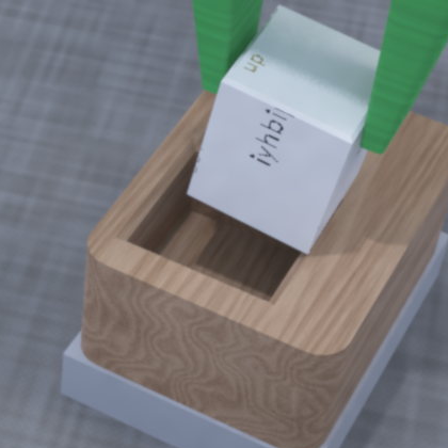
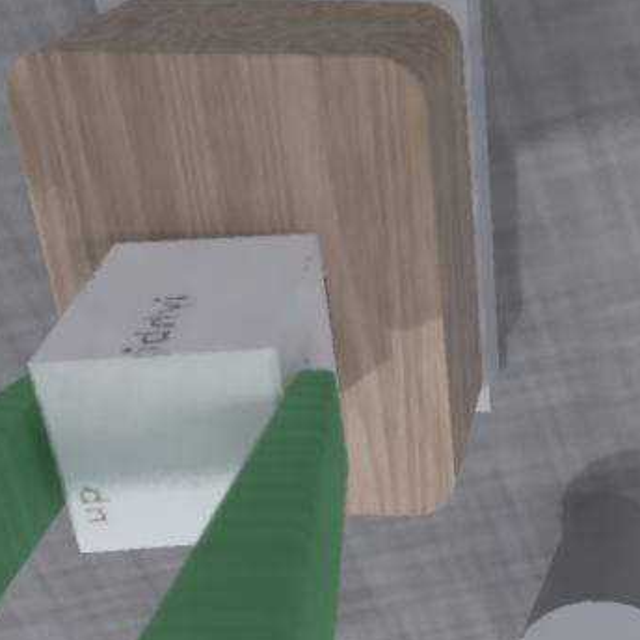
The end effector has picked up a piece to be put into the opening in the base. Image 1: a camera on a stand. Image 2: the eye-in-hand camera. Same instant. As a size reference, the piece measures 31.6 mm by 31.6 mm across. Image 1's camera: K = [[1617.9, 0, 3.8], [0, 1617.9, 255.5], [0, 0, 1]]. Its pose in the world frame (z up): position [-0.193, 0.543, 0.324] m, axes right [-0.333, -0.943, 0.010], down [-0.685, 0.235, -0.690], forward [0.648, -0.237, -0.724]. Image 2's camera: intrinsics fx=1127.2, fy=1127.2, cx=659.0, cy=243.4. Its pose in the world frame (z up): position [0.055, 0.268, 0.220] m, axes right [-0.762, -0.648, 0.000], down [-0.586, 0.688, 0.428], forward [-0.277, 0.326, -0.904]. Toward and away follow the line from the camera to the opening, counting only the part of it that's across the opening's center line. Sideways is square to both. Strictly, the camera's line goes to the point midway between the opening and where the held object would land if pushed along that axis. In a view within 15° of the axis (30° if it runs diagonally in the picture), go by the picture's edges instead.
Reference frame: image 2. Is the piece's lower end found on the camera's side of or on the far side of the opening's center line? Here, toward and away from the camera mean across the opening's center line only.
Camera's side
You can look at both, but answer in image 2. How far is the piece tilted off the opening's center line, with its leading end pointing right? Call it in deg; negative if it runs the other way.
-6
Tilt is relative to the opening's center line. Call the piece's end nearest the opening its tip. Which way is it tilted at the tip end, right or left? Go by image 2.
left
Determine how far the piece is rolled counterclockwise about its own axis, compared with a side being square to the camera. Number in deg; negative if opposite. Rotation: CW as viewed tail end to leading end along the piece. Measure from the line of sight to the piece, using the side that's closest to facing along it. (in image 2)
+29
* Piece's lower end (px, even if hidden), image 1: x=272, y=186
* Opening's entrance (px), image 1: x=231, y=217
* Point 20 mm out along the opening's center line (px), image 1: x=241, y=155
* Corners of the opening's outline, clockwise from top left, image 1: x=196, y=145, x=333, y=199, x=269, y=296, x=126, y=235
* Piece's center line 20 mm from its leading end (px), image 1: x=293, y=128
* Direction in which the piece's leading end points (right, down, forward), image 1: [-0.12, 0.64, 0.76]
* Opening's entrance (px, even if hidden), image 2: x=222, y=378
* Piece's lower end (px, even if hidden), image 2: x=234, y=320
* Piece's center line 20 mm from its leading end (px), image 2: x=206, y=384
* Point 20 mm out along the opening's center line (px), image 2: x=178, y=445
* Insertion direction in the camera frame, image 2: [0.00, -0.43, 0.90]
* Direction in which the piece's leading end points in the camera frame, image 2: [-0.12, -0.43, 0.90]
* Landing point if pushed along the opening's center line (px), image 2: x=238, y=315
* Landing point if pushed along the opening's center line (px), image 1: x=271, y=192
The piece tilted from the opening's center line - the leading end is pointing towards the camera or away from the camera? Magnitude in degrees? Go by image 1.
2 degrees away
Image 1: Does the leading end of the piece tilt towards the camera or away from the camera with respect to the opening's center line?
Away
